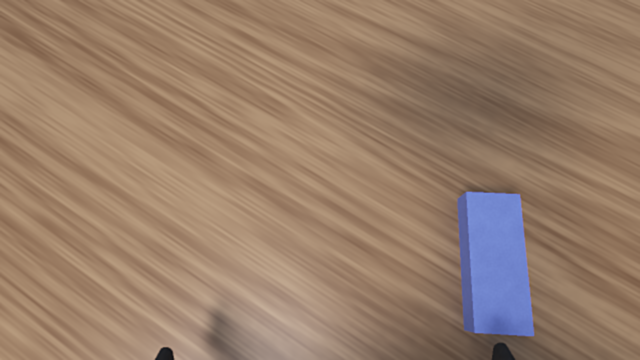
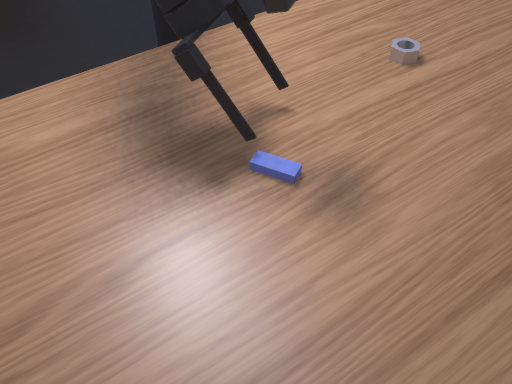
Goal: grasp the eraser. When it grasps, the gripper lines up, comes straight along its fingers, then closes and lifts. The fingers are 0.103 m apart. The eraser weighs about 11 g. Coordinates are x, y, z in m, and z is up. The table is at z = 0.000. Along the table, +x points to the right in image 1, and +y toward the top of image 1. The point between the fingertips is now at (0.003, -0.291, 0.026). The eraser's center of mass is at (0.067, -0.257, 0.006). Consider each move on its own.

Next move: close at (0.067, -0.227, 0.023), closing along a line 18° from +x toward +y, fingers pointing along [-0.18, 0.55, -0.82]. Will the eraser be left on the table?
Yes

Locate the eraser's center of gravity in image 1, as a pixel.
(492, 261)

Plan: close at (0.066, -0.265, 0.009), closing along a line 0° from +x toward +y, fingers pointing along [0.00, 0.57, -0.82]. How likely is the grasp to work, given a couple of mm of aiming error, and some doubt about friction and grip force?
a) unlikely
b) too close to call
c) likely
c

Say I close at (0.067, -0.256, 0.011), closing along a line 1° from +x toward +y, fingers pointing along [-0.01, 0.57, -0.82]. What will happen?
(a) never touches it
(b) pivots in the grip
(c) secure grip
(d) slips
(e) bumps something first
c

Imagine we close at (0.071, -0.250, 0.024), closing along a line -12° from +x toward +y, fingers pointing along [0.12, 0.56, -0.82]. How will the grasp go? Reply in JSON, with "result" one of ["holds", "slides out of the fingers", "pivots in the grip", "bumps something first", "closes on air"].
{"result": "closes on air"}

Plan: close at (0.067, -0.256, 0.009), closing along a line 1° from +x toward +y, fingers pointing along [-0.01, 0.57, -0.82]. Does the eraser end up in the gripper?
Yes.

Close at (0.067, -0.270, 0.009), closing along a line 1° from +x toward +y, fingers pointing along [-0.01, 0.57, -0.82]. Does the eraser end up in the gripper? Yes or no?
Yes
